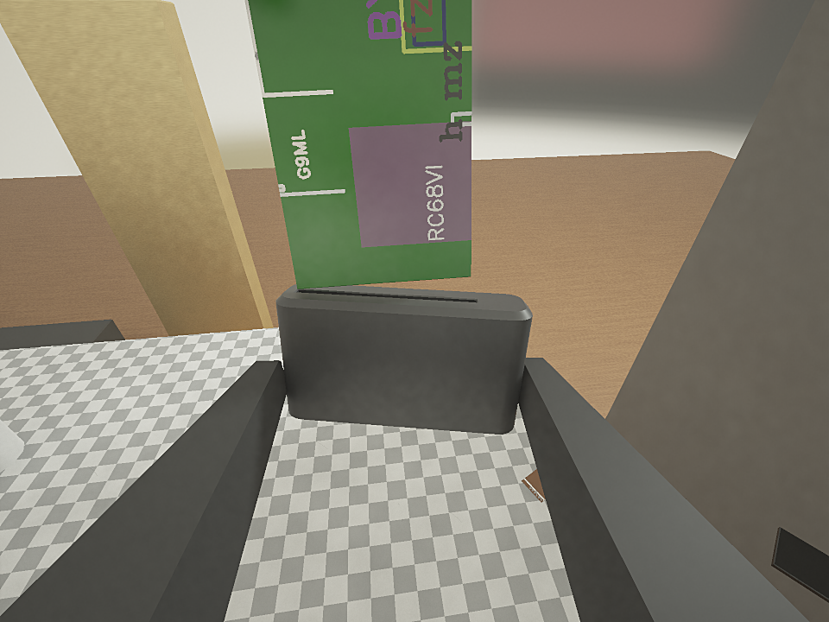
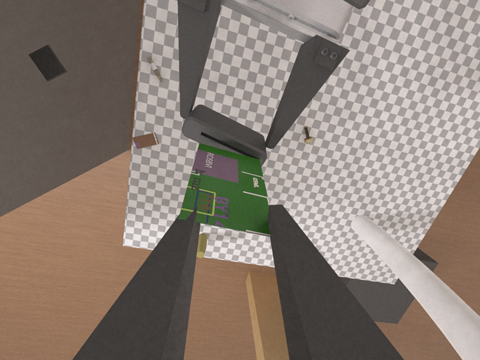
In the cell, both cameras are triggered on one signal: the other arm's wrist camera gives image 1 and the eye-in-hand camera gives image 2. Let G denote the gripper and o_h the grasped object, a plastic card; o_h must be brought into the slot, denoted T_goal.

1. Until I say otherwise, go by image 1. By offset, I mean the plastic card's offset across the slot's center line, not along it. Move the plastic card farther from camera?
No

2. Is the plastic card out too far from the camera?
Yes

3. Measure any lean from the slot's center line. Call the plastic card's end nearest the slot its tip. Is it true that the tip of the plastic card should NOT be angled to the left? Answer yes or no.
no
